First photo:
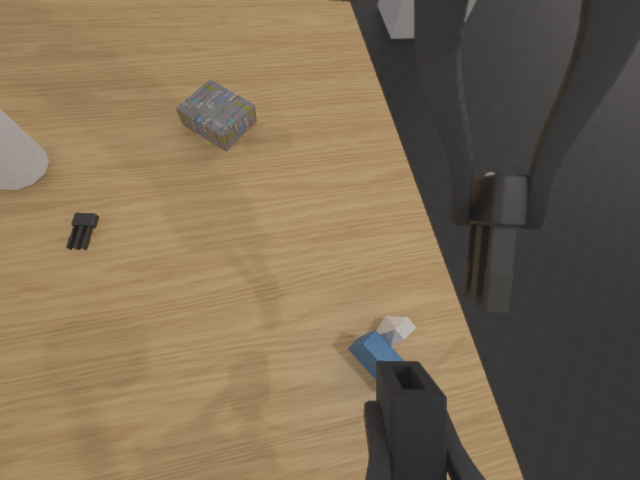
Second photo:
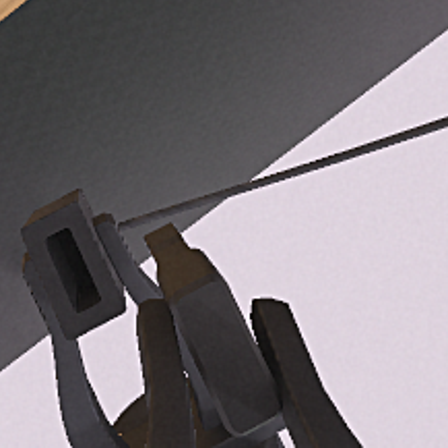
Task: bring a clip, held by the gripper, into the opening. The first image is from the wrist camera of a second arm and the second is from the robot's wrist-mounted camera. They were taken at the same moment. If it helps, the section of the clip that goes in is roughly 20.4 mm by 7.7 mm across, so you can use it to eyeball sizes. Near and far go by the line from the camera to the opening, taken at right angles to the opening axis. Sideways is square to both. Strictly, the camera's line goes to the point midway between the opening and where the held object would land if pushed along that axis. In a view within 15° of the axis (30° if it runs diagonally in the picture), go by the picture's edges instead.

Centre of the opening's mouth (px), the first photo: (406, 376)
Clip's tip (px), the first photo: (483, 303)
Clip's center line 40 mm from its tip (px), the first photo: (494, 190)
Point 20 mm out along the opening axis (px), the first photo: (406, 322)
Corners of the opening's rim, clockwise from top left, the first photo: (390, 365), (410, 365), (426, 389), (403, 389)
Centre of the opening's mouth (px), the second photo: (72, 269)
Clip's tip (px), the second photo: (174, 266)
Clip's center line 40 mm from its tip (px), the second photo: (220, 343)
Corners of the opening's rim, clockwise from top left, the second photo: (42, 239), (68, 226), (102, 301), (76, 315)
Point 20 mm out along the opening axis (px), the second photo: (68, 288)
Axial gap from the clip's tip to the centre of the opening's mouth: 2.84 cm
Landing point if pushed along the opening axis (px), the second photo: (163, 243)
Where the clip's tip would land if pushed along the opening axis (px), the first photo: (483, 383)
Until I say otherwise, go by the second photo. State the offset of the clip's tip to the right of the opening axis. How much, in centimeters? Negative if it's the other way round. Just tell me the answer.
2.54
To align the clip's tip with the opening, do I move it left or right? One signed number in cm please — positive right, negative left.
-2.54
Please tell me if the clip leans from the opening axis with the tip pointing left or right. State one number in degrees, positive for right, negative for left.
-5
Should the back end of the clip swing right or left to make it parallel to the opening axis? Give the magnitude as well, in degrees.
Left, 5 deg
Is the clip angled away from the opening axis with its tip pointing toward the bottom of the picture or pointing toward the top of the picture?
Up
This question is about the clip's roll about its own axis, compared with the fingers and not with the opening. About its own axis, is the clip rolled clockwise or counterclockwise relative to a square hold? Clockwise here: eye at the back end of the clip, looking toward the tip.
Counterclockwise
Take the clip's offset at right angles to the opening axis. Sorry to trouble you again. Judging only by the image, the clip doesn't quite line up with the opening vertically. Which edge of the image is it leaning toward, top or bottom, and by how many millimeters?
Top, 7.0 mm
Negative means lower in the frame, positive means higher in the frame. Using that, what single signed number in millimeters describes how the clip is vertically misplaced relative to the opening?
+7.0 mm
